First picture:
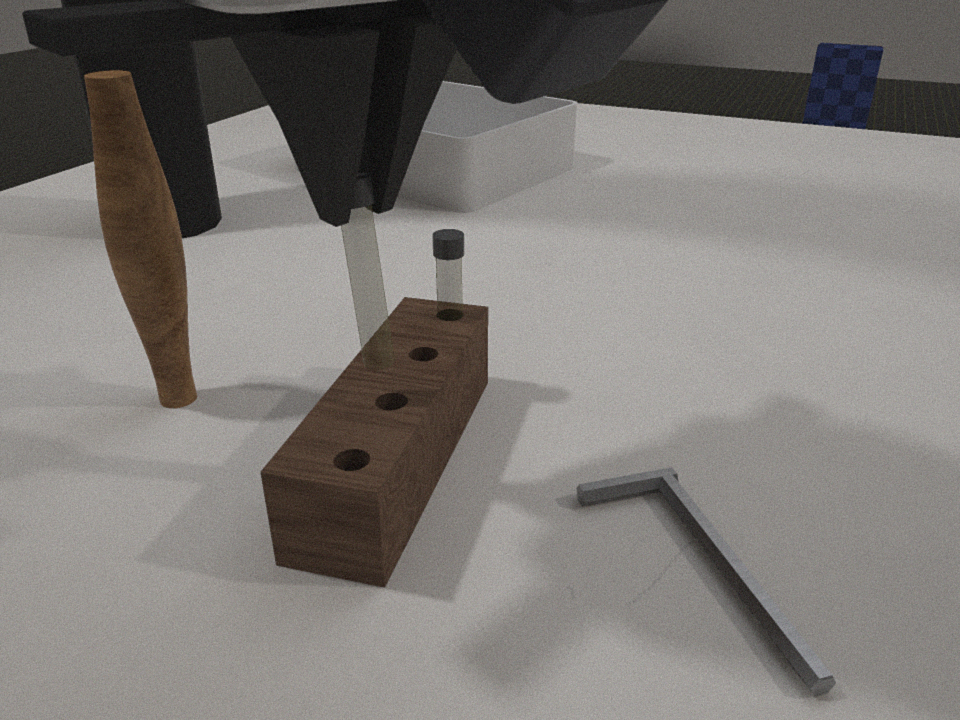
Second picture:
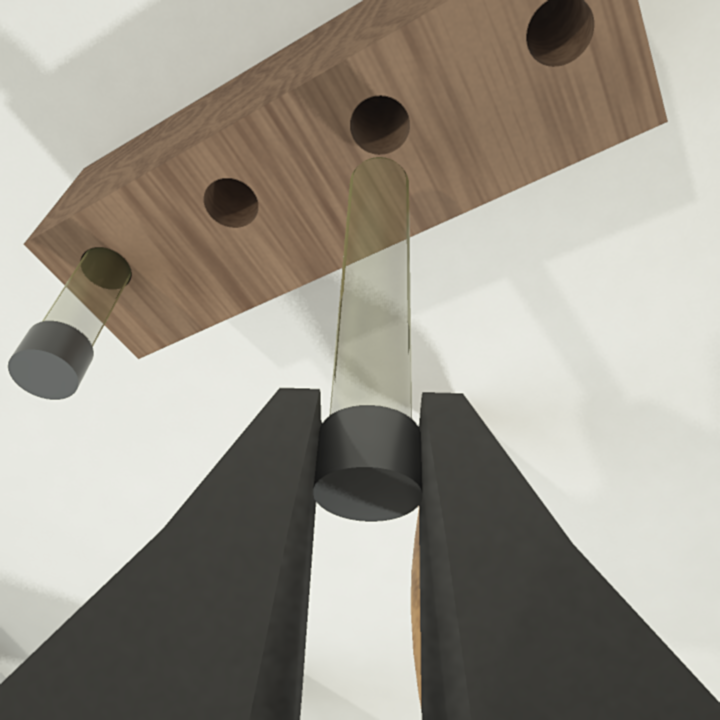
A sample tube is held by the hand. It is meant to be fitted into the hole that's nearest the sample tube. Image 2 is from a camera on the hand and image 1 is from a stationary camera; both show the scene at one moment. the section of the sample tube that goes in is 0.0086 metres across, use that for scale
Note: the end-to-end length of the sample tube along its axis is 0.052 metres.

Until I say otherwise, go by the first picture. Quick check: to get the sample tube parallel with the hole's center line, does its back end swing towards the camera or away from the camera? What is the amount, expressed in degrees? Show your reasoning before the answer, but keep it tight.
If it were straight, the sample tube would be seen about 60° from end-on
It's seen about 67° from end-on
Its back end leans 67 - 60 = 7° away from the camera, so its tip points towards the camera
Final answer: Towards, 7°

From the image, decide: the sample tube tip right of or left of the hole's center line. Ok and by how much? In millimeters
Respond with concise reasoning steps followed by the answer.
Tip at (379, 364), hole at (391, 401)
Gap along the axis ≈ 10.6 mm
Pushed straight in, it lands at (382, 396)
Its miss has a component of 9.1 px left
Scale that way ≈ 3.55 px/mm
Offset = 9.1 / 3.55 = 2.6 mm
Final answer: Left, 2.6 mm

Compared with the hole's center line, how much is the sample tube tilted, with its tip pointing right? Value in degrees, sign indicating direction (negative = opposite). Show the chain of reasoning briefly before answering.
Tip at (379, 364)
30 mm back along its center line: (363, 260)
If it were straight, that would be at (372, 264)
The difference has a component of 9.0 px left
At about 3.85 px/mm, that's 9.0 / 3.85 = 2.3 mm
Its back end leans asin(2.3 / 30) = 4° that way, so its tip points right
Final answer: 4

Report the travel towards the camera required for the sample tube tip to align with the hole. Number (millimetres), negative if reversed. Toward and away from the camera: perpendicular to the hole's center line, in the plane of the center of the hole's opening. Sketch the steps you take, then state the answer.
The first picture: tip at (379, 364), hole at (391, 401)
The second picture: tip at (379, 180), hole at (379, 125)
Let g be the gap along the axis, d the offset away from the first picture's camera, and s the offset to the right in the first picture
s ≈ -2.6 mm
In the first picture it looks 10.5 mm out along the axis: 0.85 g + 0.53 d = 10.5
In the second picture it looks 0.2 mm across the axis (right is positive): -0.61 d - 0.79 s = 0.2
Solving: g = 10.5 mm, d = 3.0 mm
Final answer: 3.0

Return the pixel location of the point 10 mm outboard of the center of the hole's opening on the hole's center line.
(389, 370)

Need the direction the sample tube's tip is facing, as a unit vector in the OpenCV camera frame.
[0.09, 0.91, 0.40]

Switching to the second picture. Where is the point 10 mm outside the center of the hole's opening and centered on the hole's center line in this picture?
(379, 153)

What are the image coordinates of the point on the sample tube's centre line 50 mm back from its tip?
(368, 477)

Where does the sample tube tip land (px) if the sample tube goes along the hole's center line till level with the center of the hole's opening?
(380, 150)

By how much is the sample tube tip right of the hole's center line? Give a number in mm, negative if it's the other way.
0.2
